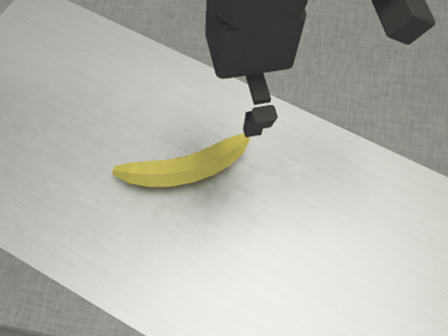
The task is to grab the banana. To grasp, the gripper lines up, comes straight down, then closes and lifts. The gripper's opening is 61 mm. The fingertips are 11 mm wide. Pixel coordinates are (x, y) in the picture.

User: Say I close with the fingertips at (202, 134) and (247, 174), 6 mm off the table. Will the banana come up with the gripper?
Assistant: Yes.
